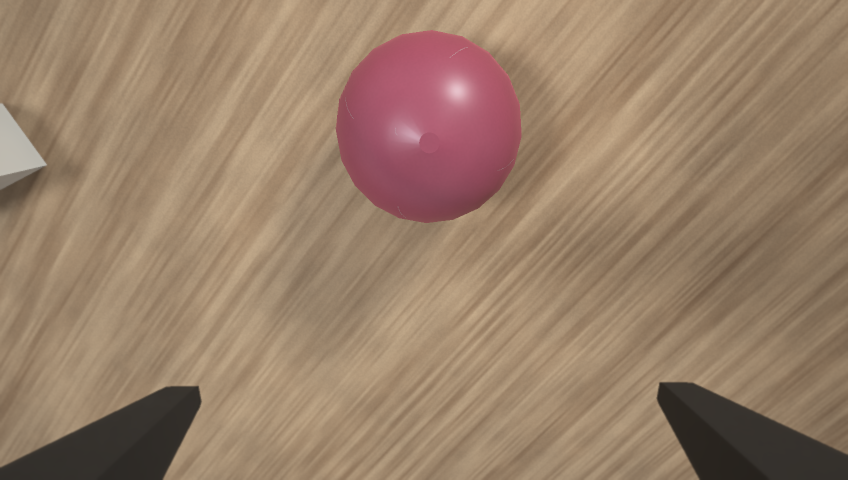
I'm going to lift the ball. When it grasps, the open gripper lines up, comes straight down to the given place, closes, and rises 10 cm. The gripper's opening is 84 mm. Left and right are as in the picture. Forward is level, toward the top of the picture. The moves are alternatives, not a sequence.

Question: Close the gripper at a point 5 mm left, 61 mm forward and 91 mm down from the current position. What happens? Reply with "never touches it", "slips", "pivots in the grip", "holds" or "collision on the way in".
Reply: slips

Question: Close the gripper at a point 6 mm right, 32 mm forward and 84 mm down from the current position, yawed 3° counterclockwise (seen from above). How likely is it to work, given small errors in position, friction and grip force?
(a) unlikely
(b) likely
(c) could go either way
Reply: c
